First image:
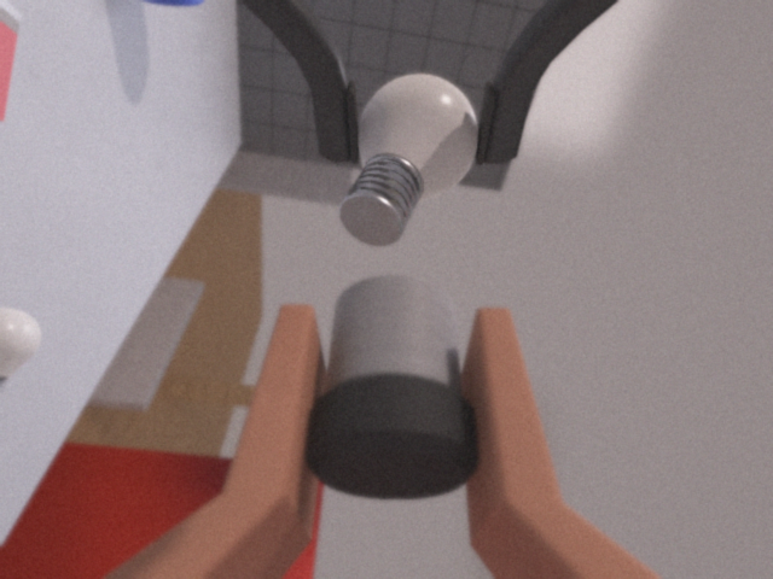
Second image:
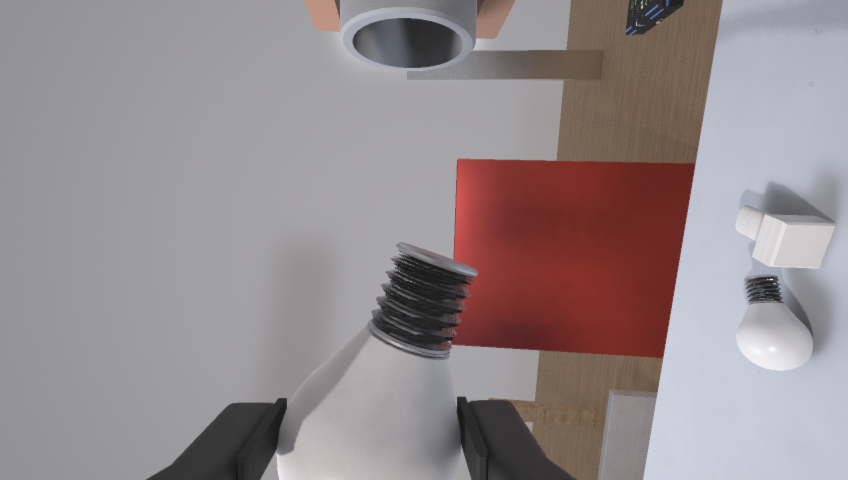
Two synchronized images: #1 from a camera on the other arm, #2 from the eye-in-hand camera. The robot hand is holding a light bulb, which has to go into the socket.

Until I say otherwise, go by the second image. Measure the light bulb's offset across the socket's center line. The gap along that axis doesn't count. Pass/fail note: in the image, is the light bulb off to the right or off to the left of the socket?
Off to the right
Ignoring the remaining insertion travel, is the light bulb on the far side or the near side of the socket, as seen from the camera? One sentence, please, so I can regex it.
It is on the far side.
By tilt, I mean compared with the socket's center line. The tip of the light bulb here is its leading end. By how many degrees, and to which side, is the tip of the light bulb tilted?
18.9° to the right
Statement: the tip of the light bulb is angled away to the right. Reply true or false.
true
